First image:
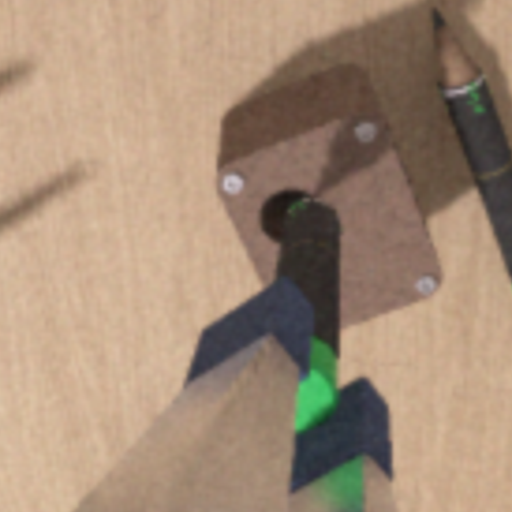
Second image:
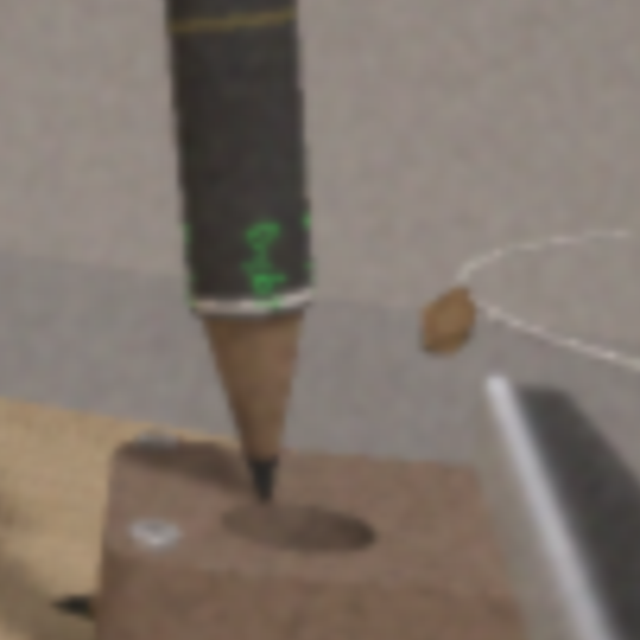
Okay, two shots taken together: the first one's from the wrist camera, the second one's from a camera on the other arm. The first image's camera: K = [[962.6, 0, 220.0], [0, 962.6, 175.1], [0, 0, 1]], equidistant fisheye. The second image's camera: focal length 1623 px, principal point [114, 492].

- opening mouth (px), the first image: [291, 217]
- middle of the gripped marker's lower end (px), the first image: [315, 197]
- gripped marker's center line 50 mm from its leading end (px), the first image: [308, 266]
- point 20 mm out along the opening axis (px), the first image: [293, 254]
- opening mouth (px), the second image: [298, 527]
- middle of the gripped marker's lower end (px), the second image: [265, 499]
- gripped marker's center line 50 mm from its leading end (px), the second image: [234, 55]
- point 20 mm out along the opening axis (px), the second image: [319, 350]
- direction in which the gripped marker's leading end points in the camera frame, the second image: [0.10, 0.95, 0.31]
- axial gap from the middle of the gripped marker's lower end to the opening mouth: 0.3 mm
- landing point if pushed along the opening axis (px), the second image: [264, 502]
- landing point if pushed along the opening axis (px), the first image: [315, 196]
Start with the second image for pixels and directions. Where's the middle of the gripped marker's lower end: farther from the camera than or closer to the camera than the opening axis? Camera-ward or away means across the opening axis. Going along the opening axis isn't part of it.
farther
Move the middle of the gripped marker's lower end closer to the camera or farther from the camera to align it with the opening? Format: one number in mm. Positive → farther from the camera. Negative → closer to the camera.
-8.0
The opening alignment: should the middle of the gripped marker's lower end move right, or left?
right
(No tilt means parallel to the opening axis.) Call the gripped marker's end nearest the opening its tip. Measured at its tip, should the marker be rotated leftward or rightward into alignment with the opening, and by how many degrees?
Leftward, 10°
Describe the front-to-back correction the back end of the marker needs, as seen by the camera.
Leaning away from the camera
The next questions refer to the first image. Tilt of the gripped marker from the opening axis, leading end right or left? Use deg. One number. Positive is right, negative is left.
+4
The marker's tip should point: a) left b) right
a
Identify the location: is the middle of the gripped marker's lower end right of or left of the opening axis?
right
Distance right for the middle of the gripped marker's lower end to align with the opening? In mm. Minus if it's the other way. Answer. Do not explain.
-7.1
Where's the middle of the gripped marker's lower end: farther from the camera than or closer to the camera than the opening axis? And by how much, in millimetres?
closer, 5.6 mm
